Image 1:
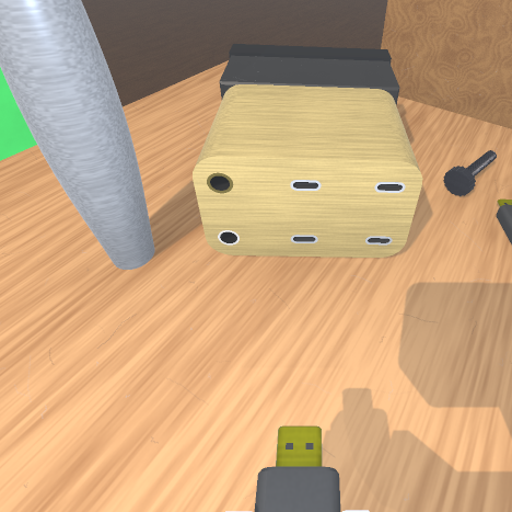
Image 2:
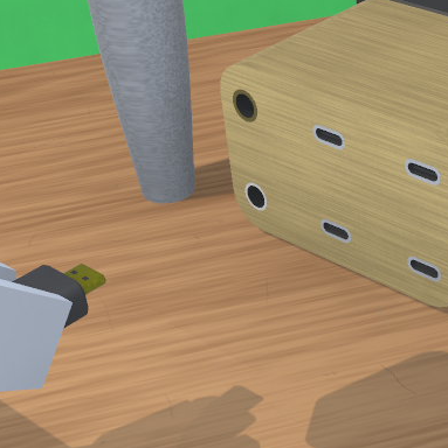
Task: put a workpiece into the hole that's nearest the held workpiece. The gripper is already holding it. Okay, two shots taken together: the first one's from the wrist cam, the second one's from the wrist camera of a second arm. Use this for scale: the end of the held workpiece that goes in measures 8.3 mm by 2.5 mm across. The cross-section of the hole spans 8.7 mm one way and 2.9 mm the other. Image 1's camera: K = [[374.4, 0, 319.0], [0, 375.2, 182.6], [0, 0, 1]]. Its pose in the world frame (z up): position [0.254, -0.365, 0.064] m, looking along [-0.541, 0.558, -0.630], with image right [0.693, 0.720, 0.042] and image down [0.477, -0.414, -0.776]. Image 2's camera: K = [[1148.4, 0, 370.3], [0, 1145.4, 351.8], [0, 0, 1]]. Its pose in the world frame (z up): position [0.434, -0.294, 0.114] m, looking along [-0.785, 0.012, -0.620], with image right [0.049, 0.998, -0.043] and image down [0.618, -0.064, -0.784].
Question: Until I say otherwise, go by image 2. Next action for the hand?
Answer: It's lined up and straight, so push it straight in.
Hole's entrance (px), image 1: (305, 185)
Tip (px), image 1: (299, 427)
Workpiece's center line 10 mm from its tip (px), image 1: (298, 494)
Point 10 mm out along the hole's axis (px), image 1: (305, 205)
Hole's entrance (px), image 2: (329, 137)
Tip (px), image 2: (93, 273)
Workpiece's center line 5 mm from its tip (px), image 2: (74, 284)
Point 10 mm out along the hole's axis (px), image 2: (300, 153)
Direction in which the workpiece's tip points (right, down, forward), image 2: [0.65, -0.49, 0.58]
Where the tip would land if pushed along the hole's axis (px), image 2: (329, 137)
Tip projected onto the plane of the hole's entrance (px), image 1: (305, 185)
